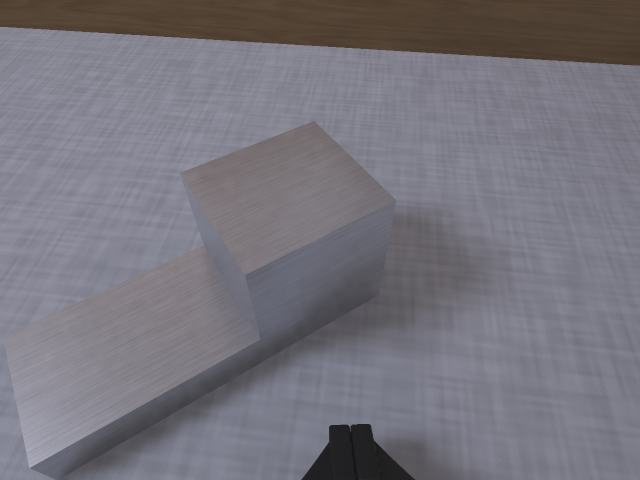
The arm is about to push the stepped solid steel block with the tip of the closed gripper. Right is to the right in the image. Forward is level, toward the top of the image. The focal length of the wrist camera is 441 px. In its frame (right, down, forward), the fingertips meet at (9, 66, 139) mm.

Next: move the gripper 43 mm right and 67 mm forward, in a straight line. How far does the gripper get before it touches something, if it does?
All the way
